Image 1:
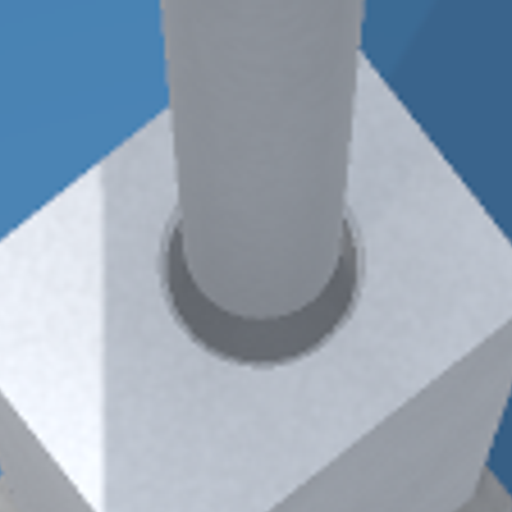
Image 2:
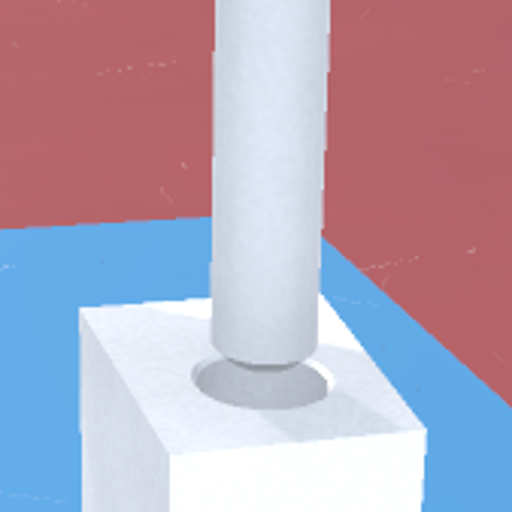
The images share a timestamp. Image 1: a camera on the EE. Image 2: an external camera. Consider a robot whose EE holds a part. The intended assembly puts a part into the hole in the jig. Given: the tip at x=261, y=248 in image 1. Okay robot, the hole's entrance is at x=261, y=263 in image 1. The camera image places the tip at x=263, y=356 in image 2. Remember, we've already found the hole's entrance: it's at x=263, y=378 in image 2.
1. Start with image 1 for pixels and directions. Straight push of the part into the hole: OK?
Yes. It's lined up and straight, so slide it straight in.
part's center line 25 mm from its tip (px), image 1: x=262, y=65
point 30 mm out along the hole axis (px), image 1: x=262, y=42
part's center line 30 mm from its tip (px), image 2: x=271, y=65
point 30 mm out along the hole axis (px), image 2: x=270, y=90
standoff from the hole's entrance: 2.4 mm
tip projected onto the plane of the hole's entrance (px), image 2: x=263, y=378
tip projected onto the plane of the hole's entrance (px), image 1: x=261, y=263
